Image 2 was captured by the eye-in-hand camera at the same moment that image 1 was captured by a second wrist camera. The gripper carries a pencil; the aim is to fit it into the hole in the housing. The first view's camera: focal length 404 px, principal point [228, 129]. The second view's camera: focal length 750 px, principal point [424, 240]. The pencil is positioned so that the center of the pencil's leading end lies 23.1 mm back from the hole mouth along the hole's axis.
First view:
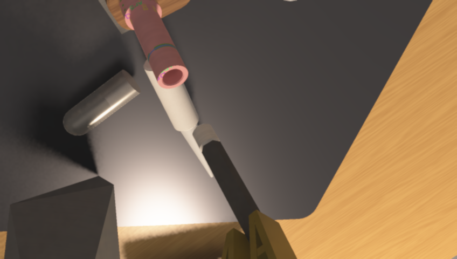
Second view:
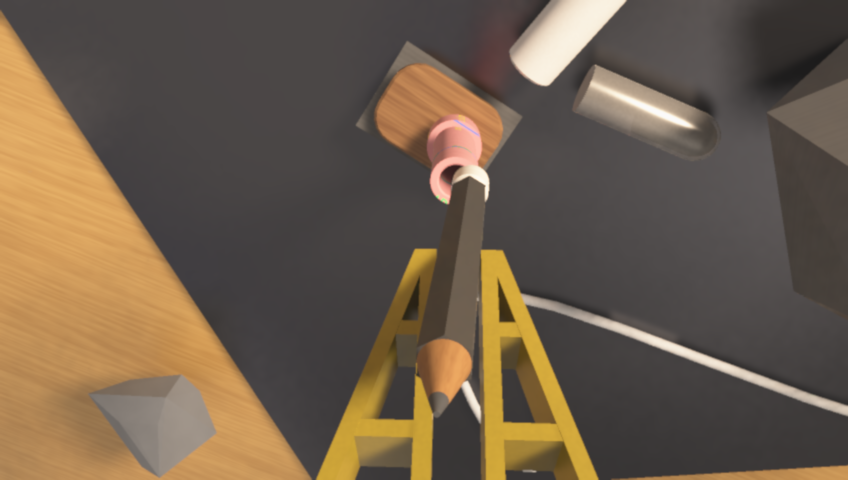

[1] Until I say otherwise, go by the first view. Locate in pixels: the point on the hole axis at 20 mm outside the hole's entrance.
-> [191, 115]
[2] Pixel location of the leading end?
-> [201, 129]
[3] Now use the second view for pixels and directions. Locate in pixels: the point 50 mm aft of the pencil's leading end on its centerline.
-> [458, 268]
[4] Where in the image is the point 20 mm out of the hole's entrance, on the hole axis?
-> [456, 204]
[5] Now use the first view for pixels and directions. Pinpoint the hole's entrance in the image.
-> [173, 77]
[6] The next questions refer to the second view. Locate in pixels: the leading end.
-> [470, 181]
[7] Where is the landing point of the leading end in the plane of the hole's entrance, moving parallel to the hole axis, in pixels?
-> [468, 156]
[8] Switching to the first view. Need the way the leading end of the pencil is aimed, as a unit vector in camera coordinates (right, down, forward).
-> [-0.43, -0.72, 0.54]
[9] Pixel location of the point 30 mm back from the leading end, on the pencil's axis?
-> [235, 191]
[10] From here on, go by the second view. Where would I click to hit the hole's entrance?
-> [455, 181]
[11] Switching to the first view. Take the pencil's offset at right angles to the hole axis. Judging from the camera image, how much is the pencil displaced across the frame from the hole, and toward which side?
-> 1.2 mm toward the right
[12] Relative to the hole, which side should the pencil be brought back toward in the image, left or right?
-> Left
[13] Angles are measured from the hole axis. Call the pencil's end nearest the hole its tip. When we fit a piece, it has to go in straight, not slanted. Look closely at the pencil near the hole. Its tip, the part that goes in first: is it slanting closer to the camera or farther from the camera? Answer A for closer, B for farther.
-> B
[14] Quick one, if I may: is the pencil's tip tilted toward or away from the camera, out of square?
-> Away
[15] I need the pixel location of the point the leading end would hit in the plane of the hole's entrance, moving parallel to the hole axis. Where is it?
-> [180, 86]
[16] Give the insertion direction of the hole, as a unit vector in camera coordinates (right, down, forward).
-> [-0.40, -0.77, 0.50]
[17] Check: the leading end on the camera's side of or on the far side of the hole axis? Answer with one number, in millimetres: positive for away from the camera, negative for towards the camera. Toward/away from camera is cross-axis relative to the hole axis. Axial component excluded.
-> 7.1
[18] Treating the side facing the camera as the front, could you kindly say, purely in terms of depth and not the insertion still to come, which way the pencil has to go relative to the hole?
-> Toward the front
